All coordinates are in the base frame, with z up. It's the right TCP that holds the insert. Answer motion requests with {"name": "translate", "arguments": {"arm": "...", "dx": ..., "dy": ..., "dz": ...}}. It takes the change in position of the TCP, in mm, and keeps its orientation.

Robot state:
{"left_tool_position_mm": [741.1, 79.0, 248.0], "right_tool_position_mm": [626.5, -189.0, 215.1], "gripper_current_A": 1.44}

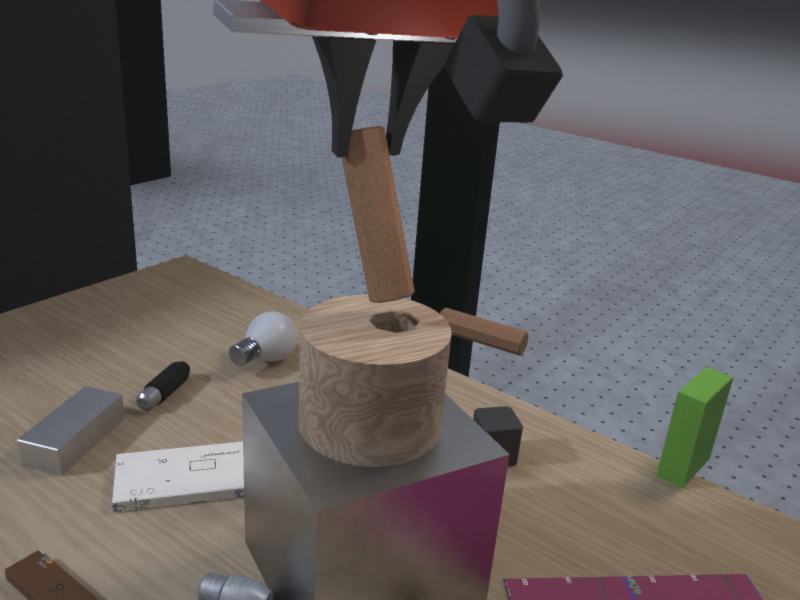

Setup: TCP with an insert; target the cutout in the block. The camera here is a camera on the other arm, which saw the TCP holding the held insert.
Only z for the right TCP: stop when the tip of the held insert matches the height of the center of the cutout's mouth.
{"name": "translate", "arguments": {"arm": "right", "dx": 0.0, "dy": 0.0, "dz": -9.9}}

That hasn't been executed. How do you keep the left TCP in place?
{"name": "translate", "arguments": {"arm": "left", "dx": 0.0, "dy": 0.0, "dz": 0.0}}

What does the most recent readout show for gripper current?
1.44 A
